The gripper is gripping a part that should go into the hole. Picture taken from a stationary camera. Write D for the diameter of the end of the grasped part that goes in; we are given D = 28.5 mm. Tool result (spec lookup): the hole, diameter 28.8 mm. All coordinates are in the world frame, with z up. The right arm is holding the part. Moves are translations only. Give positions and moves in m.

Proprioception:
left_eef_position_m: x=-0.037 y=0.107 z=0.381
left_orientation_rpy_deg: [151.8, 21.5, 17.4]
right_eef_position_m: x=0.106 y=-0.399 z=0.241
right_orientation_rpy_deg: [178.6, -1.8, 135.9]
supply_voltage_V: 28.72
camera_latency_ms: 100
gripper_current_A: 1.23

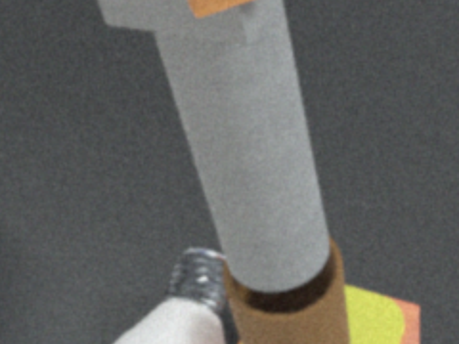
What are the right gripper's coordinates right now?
x=0.106 y=-0.399 z=0.241

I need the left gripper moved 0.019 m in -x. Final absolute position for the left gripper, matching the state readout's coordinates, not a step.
x=-0.056 y=0.107 z=0.381

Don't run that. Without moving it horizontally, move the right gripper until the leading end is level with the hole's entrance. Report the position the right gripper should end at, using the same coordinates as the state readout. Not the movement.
x=0.106 y=-0.399 z=0.234
